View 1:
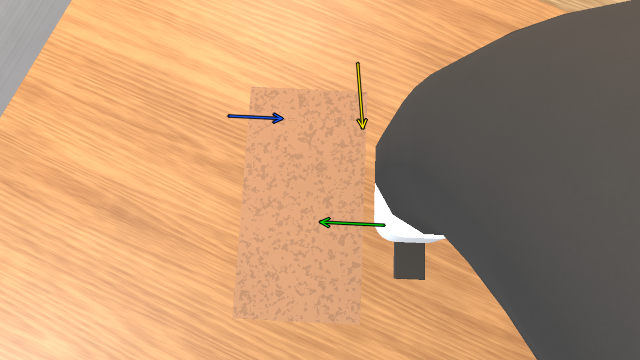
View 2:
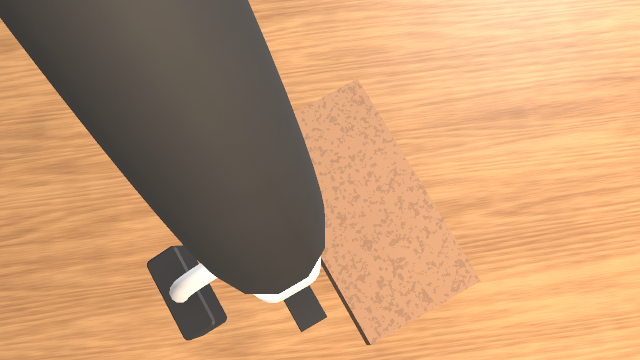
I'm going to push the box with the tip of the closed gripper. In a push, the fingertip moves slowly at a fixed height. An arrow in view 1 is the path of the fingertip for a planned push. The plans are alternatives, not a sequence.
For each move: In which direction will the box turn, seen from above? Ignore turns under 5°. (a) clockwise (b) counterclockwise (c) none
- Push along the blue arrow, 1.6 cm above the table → a
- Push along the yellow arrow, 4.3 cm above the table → a
